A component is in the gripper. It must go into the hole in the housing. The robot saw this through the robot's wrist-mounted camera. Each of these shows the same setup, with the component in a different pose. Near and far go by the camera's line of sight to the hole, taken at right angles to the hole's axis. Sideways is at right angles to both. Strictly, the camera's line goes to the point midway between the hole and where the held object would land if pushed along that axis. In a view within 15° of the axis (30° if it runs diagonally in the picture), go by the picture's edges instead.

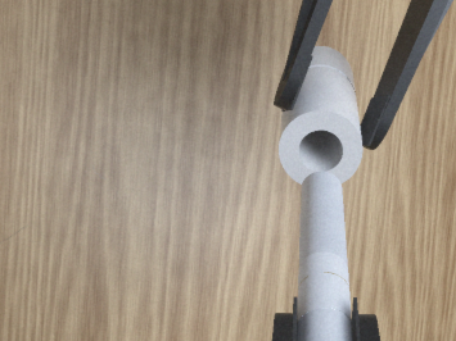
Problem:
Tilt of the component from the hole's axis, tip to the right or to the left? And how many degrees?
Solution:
0°
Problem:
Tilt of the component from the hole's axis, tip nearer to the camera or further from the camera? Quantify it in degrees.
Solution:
0°
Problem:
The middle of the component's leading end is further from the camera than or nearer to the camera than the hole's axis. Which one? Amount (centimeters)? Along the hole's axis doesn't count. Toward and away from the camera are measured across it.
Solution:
0.00 cm
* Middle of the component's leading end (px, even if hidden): (321, 188)
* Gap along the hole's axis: 2.29 cm

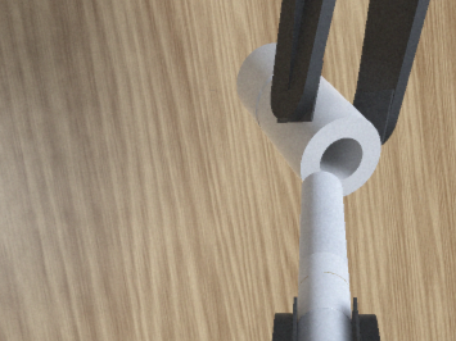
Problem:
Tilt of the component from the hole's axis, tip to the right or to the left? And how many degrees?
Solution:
Right, 17°
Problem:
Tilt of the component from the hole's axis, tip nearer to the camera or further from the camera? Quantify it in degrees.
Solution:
Further, 17°
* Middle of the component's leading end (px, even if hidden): (321, 188)
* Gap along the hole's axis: 0.77 cm

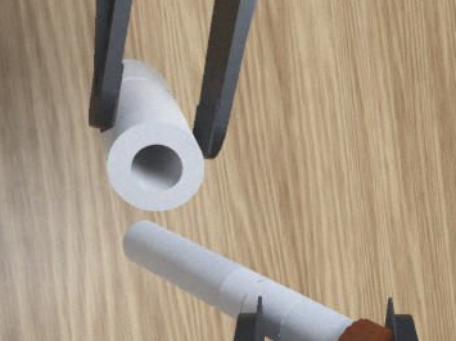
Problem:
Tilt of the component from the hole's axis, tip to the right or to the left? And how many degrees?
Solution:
Left, 29°
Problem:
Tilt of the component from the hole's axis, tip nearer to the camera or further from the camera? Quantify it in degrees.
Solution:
Further, 2°
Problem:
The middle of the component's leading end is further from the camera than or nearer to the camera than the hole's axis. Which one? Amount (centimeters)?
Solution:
Further, 1.11 cm
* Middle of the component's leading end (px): (140, 240)
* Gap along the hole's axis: 1.75 cm

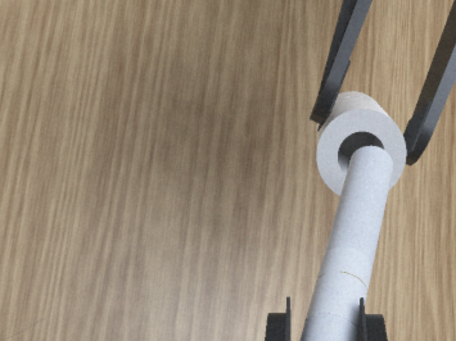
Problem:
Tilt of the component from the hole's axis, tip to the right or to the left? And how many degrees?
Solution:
Right, 12°
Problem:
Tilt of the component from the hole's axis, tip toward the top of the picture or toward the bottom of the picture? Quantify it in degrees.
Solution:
Up, 26°
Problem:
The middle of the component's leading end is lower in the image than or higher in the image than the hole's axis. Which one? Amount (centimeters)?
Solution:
Higher, 0.09 cm
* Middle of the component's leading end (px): (372, 162)
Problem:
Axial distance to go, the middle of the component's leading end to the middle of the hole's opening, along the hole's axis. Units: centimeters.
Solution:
Can't tell exactly from nearly end-on: probably 0.60 to 2.60 cm. A look from the side would help.

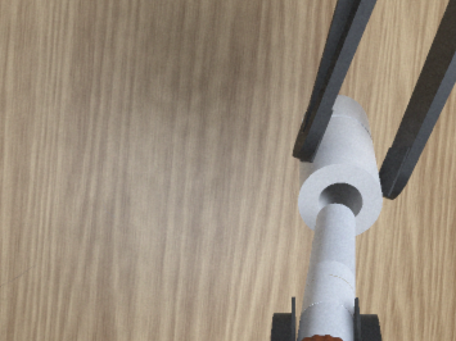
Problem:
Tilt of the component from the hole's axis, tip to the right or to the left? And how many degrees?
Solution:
Right, 3°
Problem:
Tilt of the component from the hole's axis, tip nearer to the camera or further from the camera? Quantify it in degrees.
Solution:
Further, 9°
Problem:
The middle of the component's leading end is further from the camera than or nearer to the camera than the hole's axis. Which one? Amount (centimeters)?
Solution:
Nearer, 0.02 cm
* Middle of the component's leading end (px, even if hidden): (335, 221)
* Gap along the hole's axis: 1.12 cm

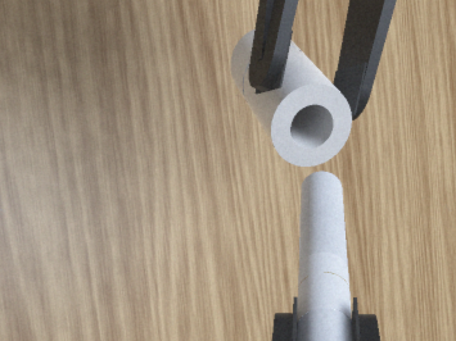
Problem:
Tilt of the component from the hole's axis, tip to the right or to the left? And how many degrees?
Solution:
Right, 16°
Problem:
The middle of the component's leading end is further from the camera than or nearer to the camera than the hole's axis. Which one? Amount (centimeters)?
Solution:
Further, 0.28 cm
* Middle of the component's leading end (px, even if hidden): (321, 188)
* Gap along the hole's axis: 2.58 cm

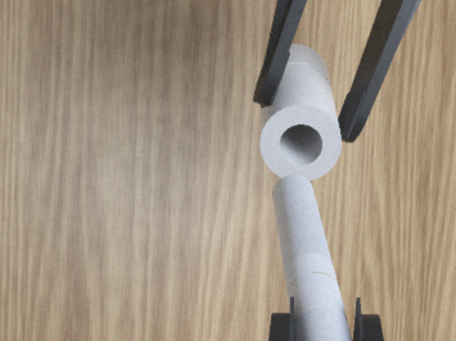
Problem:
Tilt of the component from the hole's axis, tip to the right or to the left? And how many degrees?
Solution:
Left, 4°
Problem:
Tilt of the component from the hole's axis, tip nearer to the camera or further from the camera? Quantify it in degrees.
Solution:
0°
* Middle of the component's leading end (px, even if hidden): (292, 191)
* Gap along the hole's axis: 2.97 cm

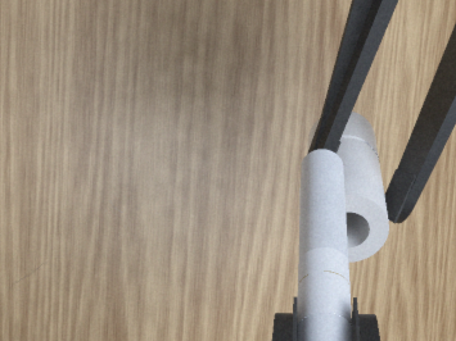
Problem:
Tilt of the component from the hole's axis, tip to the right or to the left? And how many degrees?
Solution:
0°
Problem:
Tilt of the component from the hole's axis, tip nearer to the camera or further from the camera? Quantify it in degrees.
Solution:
Nearer, 6°
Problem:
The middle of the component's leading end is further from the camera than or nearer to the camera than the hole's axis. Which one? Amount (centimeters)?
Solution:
Nearer, 2.87 cm
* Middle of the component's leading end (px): (322, 165)
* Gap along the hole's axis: 0.76 cm
